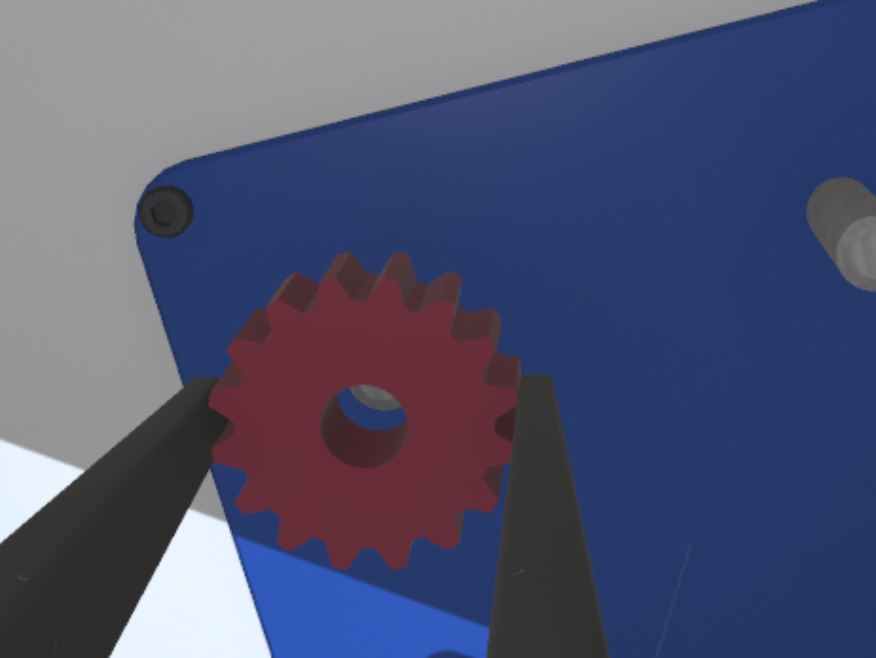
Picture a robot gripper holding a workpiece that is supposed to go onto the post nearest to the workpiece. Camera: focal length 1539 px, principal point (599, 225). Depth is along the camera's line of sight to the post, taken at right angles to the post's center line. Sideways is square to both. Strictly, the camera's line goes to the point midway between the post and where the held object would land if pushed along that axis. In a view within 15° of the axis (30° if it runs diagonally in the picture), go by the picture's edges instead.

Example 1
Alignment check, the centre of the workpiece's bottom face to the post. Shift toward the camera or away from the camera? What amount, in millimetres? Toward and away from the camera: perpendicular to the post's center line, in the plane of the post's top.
0 mm

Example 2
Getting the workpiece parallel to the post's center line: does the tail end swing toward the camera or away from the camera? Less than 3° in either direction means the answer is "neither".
neither

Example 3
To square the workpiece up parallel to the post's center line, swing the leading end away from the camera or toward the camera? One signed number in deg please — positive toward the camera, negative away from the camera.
0.0

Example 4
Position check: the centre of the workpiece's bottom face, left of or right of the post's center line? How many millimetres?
0 mm
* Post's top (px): (382, 379)
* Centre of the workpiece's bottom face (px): (377, 391)
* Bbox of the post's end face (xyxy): [359, 357, 404, 400]
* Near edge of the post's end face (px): (389, 359)
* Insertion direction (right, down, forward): [-0.02, -0.22, 0.98]
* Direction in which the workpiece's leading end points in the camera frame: [-0.02, -0.22, 0.98]
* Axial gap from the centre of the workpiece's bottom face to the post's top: 4 mm
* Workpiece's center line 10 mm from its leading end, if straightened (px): (365, 422)
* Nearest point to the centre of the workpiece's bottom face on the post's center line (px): (377, 391)
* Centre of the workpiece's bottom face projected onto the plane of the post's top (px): (382, 379)
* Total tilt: 0.0°
